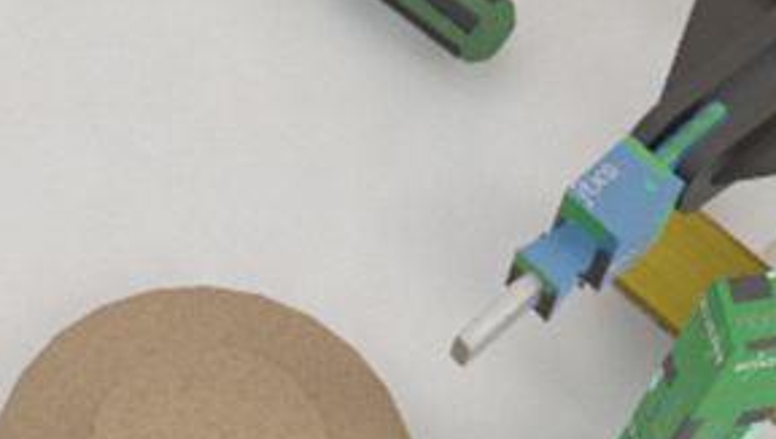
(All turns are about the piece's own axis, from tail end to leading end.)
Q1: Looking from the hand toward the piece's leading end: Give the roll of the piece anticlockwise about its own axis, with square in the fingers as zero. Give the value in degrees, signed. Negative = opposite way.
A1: 8
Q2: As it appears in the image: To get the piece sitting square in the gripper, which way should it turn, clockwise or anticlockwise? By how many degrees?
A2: 8° anticlockwise
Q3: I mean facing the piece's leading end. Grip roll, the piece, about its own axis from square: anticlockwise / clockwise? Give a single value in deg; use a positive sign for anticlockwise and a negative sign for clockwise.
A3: -8
